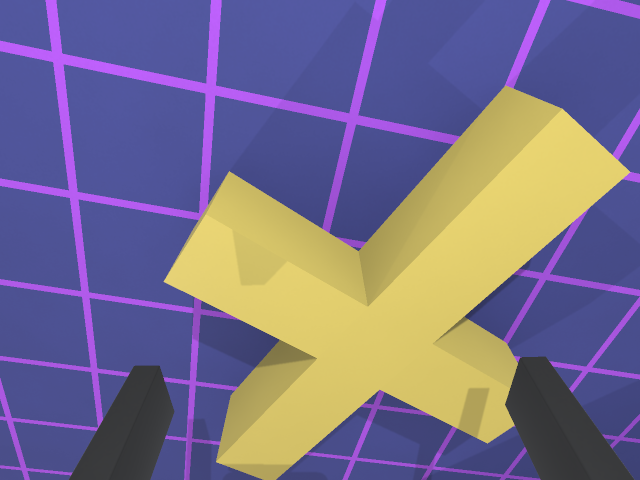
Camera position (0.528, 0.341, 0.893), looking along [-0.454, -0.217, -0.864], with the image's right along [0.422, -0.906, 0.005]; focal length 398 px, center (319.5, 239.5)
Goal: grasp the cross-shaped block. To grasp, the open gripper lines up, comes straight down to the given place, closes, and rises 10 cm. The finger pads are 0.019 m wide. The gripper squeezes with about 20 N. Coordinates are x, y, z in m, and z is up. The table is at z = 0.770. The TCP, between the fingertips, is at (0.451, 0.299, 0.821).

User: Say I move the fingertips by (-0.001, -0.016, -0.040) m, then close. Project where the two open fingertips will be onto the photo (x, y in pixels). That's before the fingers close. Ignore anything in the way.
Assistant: (245, 312) and (497, 306)

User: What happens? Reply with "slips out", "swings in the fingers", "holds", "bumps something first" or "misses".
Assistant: holds
